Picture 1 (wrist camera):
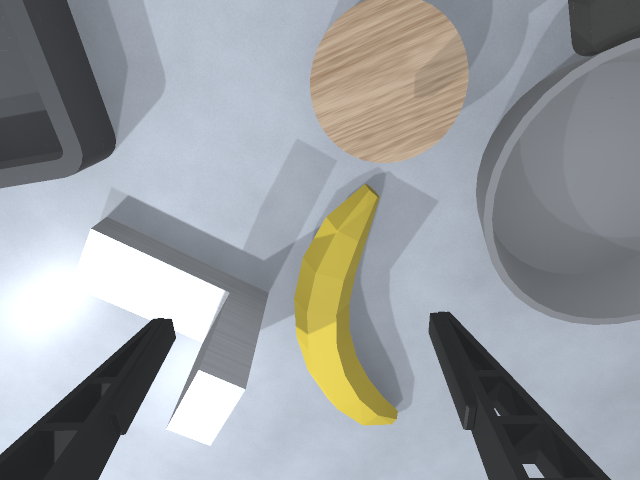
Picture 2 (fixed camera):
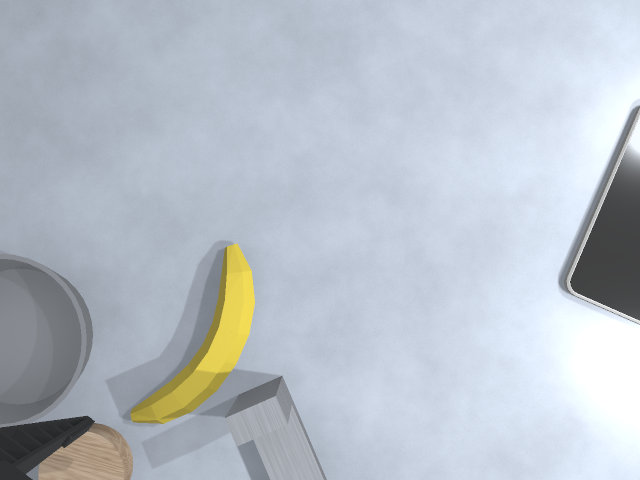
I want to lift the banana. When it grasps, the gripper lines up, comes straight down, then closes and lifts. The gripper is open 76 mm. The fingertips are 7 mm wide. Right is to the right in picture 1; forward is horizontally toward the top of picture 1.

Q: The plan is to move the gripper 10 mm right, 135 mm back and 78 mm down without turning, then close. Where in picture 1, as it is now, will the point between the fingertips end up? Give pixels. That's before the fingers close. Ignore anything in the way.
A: [329, 434]

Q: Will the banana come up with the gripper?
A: No

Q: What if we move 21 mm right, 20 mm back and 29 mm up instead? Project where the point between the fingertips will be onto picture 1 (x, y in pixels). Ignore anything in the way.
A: [376, 456]

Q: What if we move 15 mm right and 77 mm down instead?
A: [341, 226]

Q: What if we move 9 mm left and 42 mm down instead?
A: [282, 261]

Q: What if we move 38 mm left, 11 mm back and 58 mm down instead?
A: [221, 266]

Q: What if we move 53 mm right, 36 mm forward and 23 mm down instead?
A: [472, 187]

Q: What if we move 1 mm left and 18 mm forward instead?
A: [297, 272]
